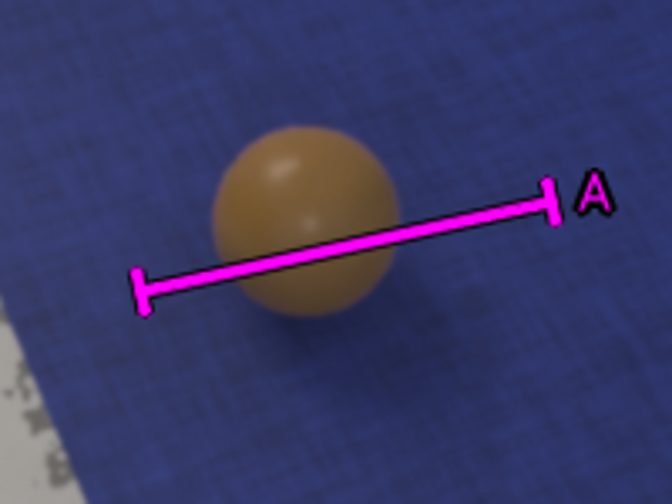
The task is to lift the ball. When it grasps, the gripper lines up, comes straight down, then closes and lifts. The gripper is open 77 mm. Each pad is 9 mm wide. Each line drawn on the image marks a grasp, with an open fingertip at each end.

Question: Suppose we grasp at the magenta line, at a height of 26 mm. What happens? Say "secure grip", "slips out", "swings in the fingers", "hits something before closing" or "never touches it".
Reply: slips out
